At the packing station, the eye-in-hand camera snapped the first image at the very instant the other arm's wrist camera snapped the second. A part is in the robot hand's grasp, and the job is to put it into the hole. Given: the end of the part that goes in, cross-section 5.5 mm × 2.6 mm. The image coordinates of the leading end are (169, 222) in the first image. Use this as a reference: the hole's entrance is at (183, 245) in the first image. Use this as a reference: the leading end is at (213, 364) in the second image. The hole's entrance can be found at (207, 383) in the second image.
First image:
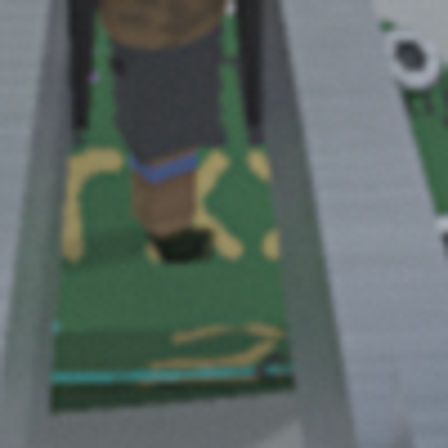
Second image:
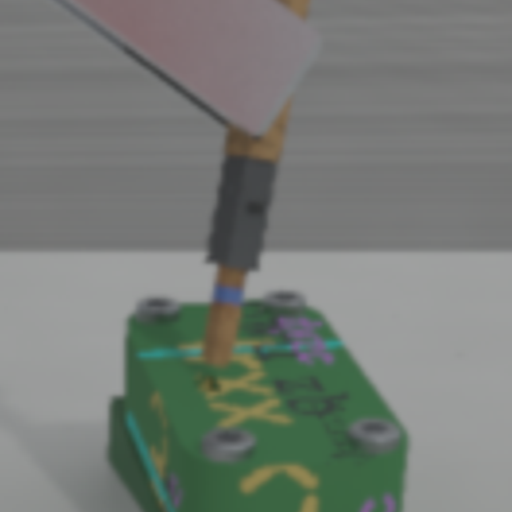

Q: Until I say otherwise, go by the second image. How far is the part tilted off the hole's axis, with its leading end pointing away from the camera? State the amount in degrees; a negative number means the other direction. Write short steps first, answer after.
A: If it were straight, the part would be seen about 69° from end-on
It's seen about 87° from end-on
Its back end leans 87 - 69 = 18° further from the camera, so its leading end points nearer to the camera
=> -18
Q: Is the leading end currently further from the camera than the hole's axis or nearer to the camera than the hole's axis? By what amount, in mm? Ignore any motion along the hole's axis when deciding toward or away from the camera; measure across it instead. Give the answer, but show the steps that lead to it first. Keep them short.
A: The second image: leading end at (213, 364), hole at (207, 383)
The first image: leading end at (169, 222), hole at (183, 245)
Let g be the gap along the axis, d the offset away from the second image's camera, and s the offset to the right in the second image
s ≈ 0.8 mm
In the second image it looks 2.6 mm out along the axis: 0.93 g + 0.36 d = 2.6
In the first image it looks -2.1 mm across the axis (right is positive): -0.87 d - 0.49 s = -2.1
Solving: g = 2.0 mm, d = 2.0 mm
=> 2.0 mm further
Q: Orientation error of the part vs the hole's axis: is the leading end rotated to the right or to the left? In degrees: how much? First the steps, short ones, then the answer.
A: Leading end at (213, 364)
20 mm back along its center line: (240, 216)
If it were straight, that would be at (219, 220)
The difference has a component of 21.5 px to the right
At about 7.37 px/mm, that's 21.5 / 7.37 = 2.9 mm
Its back end leans asin(2.9 / 20) = 8° that way, so its leading end points to the left
=> 8° left
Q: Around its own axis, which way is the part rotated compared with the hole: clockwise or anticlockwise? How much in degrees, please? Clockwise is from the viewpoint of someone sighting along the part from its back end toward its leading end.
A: 14° anticlockwise
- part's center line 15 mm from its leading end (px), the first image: (167, 114)
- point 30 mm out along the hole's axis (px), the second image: (215, 163)
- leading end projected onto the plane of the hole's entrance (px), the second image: (213, 378)
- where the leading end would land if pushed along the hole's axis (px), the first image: (162, 232)
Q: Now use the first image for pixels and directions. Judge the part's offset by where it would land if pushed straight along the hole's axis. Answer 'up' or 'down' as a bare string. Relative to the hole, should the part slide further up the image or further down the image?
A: down
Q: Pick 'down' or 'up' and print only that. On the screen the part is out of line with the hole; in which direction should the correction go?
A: down
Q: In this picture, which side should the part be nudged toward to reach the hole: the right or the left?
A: It should be nudged toward the right.
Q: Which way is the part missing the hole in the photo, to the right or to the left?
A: It's missing it to the left.
